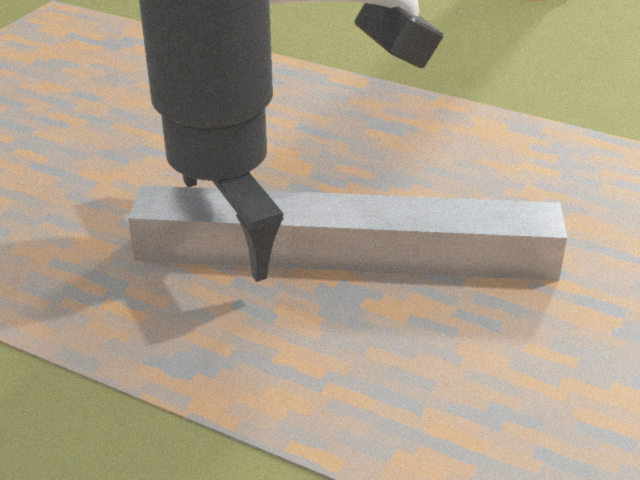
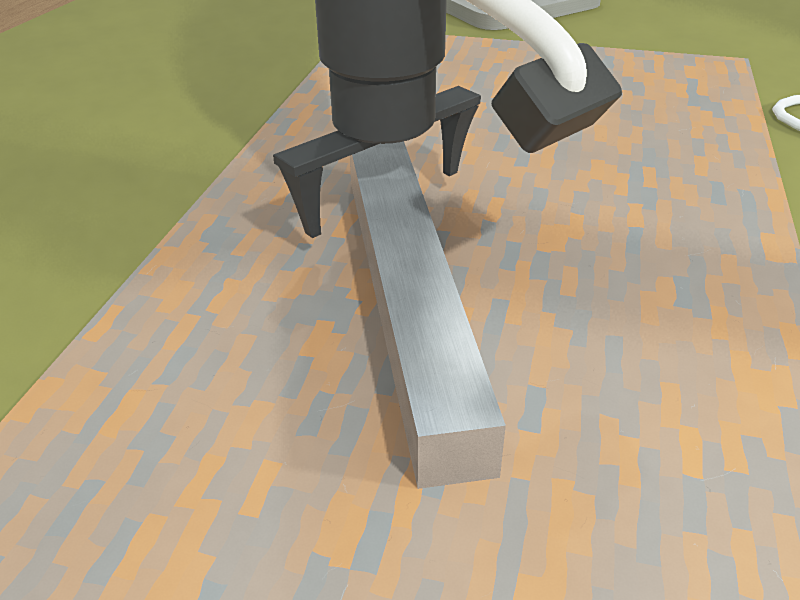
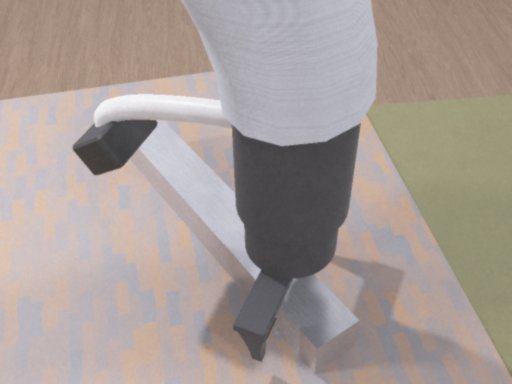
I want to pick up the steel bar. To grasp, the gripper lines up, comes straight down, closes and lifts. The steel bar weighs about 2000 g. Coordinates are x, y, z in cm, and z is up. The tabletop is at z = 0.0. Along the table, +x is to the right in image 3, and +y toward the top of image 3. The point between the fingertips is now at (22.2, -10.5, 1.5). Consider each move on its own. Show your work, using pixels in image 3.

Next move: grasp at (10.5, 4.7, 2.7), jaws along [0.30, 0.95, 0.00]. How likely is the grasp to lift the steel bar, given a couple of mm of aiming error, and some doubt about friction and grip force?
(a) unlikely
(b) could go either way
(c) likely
Open fingertips: (114, 173) and (164, 99)
Their height above the table: 2.7 cm
Way in: clear.
The fingers overlap it by 0.4 cm from their tips.
They meet a corner or a slope.
That's too steep for friction to hold.
Answer: a

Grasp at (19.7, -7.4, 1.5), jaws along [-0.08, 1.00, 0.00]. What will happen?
Open fingertips: (246, 206) and (256, 315)
Their height above the table: 1.5 cm
Way in: clear.
The fingers overlap it by 1.6 cm from their tips.
They meet a corner or a slope.
That's too steep for friction to hold.
Answer: It slips out of the fingers as they lift.
